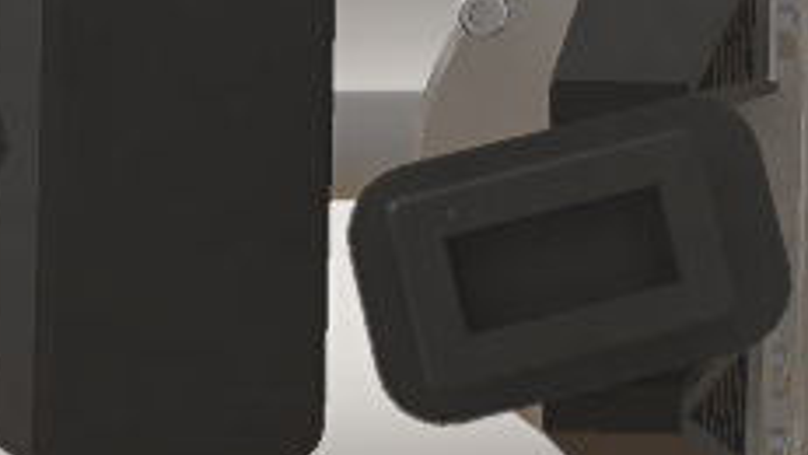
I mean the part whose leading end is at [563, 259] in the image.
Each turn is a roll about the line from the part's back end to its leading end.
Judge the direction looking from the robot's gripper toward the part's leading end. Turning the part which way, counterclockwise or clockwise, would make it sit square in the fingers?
Counterclockwise
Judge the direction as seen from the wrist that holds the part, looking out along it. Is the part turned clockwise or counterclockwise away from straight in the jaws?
Clockwise
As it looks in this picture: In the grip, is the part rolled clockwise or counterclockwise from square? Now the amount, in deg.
Counterclockwise, 15 degrees
